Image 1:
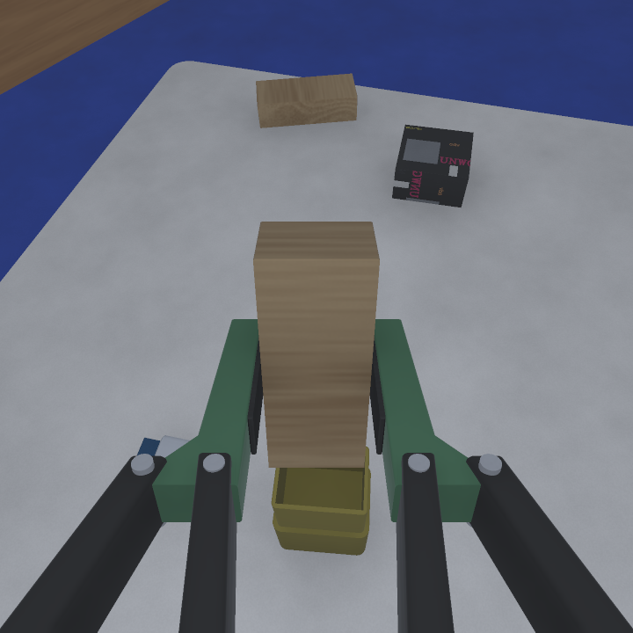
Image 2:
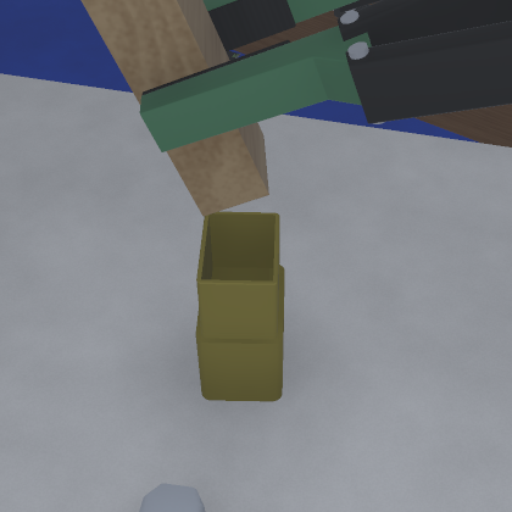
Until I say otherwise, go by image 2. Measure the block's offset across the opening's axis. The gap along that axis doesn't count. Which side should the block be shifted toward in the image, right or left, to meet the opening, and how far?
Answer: Right, 0.7 mm
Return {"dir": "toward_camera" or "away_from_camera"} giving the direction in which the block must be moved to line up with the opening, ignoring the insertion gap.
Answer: {"dir": "away_from_camera"}
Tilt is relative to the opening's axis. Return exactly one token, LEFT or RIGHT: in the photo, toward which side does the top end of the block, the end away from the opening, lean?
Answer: LEFT
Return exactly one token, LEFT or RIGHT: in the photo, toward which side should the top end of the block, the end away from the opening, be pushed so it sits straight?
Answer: RIGHT
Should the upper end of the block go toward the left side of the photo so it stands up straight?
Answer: No
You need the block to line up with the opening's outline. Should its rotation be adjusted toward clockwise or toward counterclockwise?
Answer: It should be adjusted toward clockwise.
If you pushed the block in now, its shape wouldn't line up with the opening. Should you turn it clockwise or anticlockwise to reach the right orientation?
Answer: Turn it clockwise.
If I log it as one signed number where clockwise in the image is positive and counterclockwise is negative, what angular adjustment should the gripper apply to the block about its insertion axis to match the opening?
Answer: 5°
